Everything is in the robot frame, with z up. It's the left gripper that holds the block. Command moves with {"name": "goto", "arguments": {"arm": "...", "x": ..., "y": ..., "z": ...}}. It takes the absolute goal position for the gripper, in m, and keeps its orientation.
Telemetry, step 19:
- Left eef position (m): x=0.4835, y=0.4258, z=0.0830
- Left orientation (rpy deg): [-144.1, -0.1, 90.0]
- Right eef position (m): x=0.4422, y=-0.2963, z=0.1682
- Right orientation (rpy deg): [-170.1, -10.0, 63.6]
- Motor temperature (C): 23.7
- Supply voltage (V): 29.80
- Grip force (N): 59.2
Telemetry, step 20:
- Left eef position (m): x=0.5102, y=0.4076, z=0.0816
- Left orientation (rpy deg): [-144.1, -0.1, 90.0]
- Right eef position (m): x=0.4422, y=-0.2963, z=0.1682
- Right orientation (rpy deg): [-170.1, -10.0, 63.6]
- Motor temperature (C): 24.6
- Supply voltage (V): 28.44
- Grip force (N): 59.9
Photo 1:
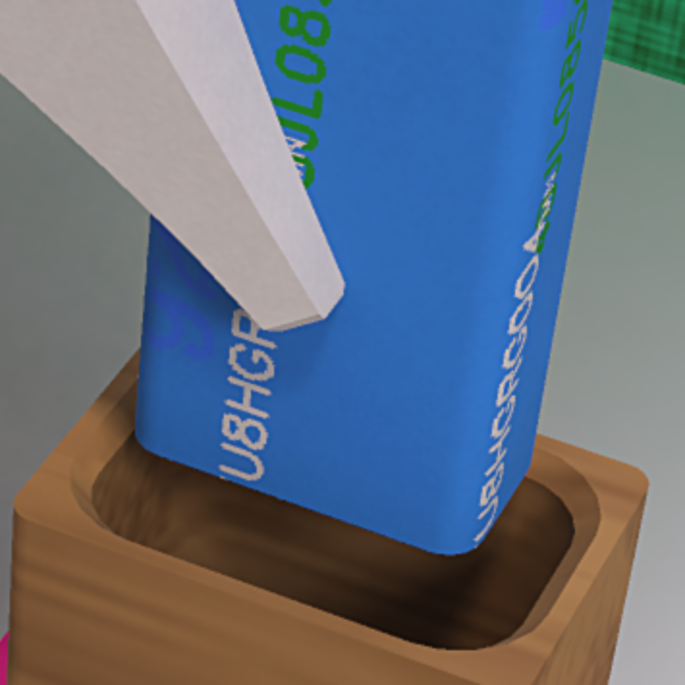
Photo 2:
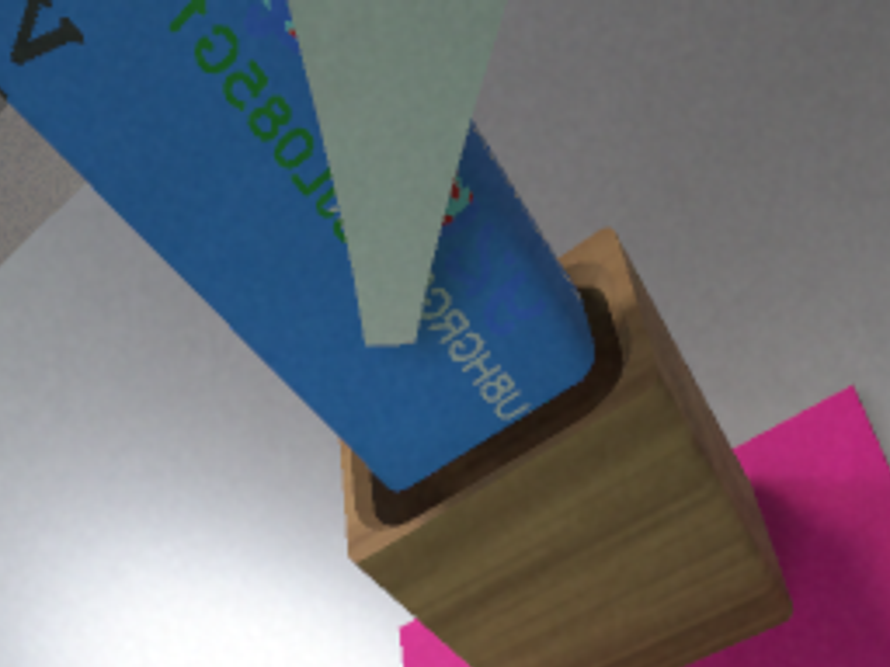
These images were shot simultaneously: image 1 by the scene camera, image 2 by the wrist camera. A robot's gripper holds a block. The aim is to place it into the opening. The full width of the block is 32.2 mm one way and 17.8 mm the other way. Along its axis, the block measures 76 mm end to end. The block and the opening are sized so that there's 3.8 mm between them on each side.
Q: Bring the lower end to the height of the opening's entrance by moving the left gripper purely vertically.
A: {"name": "goto", "arguments": {"arm": "left", "x": 0.5102, "y": 0.4076, "z": 0.0795}}
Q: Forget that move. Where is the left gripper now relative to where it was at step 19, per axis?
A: x=0.0267, y=-0.0182, z=-0.0014
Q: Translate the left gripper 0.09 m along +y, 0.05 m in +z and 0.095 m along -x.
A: {"name": "goto", "arguments": {"arm": "left", "x": 0.4152, "y": 0.4976, "z": 0.1316}}
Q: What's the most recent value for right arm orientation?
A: [-170.1, -10.0, 63.6]
